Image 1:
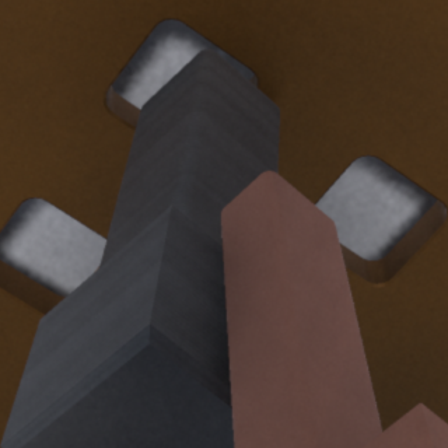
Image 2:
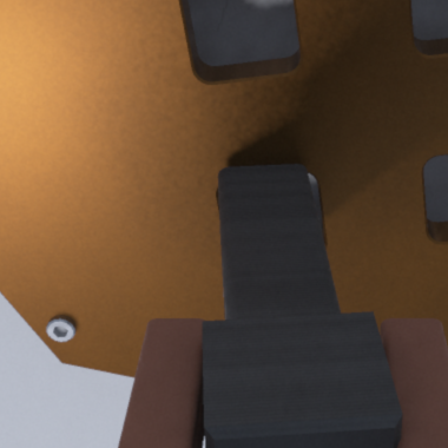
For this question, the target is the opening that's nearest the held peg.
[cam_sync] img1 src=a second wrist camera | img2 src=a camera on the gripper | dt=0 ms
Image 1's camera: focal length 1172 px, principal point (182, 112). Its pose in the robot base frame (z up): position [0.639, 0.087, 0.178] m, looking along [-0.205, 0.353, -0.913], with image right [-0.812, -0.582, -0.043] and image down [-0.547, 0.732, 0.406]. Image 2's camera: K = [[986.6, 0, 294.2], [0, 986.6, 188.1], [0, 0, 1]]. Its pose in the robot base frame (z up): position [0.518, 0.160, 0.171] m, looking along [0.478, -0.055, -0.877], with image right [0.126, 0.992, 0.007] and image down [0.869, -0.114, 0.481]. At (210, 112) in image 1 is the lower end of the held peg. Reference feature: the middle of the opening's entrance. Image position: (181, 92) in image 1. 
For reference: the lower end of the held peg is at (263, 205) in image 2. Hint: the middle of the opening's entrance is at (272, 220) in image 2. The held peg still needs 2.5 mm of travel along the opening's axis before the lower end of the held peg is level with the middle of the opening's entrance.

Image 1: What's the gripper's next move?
Swing the held peg's tail end 3° to the right and 4° toward the viewer, pivoting on its tip. Turn it 7° anticlockwise, as seen from its tail end. Shift the held peg 4.4 mm to the left and 1.7 mm toward the viewer. Then guide it straight in.
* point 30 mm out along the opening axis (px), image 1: (170, 188)
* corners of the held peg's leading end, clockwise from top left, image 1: (135, 111), (207, 44), (285, 112), (212, 176)
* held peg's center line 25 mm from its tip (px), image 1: (195, 205)
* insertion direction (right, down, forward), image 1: [0.04, -0.41, 0.91]
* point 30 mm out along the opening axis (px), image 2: (269, 321)
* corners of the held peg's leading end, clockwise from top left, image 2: (217, 167), (307, 163), (307, 241), (220, 245)
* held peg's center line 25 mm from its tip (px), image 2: (274, 284)
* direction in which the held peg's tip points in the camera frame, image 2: [-0.10, -0.47, 0.88]
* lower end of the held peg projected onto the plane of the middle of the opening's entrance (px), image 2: (263, 198)
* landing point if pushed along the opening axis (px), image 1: (210, 105)
